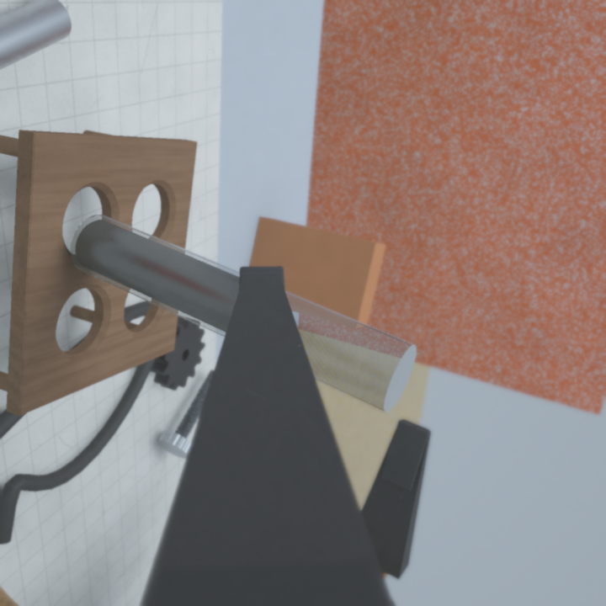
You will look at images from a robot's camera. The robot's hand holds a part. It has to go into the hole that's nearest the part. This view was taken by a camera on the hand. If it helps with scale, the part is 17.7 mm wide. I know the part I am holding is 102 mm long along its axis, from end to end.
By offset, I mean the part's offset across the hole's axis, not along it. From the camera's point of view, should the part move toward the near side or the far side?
Toward the far side.

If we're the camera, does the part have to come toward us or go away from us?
away from us

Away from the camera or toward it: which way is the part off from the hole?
toward

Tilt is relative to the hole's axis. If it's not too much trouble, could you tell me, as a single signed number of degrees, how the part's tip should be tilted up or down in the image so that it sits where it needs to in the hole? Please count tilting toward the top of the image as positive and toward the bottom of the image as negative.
-7°

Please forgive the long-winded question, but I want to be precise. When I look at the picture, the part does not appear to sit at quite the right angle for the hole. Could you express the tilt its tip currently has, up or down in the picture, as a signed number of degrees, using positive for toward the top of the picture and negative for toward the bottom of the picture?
+7°

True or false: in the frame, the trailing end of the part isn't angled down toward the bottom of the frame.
False

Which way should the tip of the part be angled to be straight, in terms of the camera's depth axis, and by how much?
Toward the camera, 2°

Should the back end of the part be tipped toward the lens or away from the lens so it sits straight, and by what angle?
Away from the lens, 2°

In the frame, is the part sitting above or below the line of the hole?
Below

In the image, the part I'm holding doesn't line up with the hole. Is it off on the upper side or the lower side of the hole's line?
lower

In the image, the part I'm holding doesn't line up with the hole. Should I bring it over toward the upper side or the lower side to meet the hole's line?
upper
